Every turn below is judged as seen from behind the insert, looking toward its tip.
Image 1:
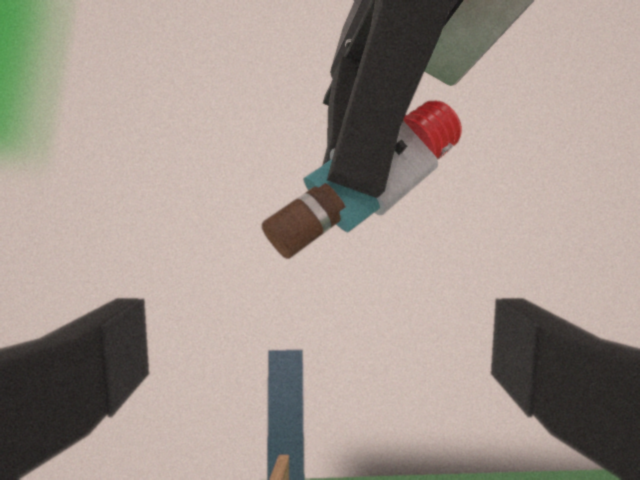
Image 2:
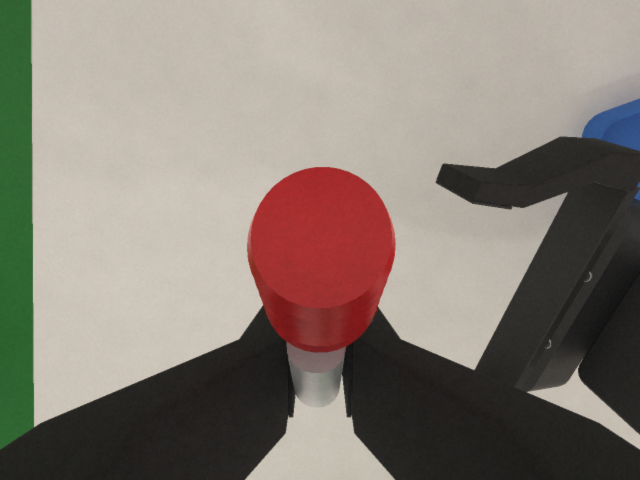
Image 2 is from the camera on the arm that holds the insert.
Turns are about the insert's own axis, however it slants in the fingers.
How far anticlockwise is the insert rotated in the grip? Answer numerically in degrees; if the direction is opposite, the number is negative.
-5
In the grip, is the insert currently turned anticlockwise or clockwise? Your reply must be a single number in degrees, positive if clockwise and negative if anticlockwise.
+5
